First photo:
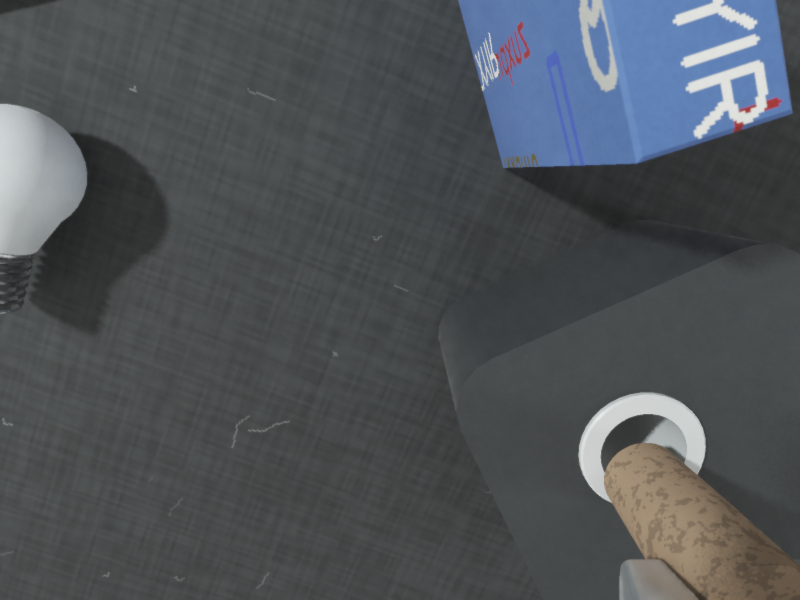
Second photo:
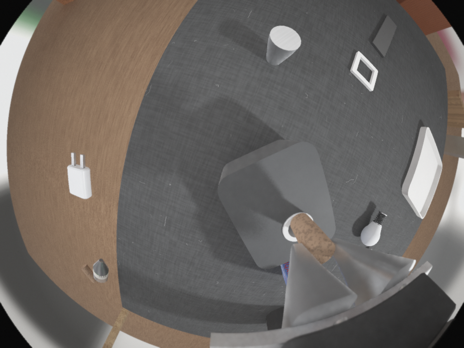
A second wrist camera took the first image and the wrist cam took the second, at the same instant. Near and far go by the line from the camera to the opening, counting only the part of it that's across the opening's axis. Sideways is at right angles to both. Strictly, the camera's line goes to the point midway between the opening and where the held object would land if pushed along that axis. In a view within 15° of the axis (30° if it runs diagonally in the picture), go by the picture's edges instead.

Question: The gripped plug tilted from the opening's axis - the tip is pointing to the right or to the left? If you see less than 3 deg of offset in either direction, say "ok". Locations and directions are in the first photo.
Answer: ok
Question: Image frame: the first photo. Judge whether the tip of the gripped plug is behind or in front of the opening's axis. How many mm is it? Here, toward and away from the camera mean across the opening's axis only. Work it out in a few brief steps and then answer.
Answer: The first photo: tip at (642,478), opening at (643,453)
The second photo: tip at (300,222), opening at (298,228)
Let g be the gap along the axis, d the offset away from the first photo's camera, and s the offset to the right in the first photo
s ≈ -3.4 mm
In the first photo it looks 3.4 mm out along the axis: 0.6 g + 0.8 d + 0.02 s = 3.4
In the second photo it looks -3.1 mm out along the axis: 0.63 g - 0.77 d + 0.03 s = -3.1
Solving: g = 0.3 mm, d = 4.1 mm
=> behind, 4.1 mm
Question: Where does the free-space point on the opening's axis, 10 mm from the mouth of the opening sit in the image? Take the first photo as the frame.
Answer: (667,481)
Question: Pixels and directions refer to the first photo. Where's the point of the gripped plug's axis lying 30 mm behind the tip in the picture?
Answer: (731,584)
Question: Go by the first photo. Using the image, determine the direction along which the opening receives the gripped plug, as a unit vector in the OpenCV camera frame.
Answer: [0.00, -0.23, 0.97]
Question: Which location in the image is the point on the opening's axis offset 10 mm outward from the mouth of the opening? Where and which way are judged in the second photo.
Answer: (303,235)
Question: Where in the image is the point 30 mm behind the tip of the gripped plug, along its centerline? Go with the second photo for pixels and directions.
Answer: (316,246)
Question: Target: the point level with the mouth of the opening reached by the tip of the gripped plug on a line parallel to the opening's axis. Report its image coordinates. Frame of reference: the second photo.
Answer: (299,222)
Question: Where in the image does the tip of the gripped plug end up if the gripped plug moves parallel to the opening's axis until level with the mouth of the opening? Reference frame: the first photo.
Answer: (641,477)
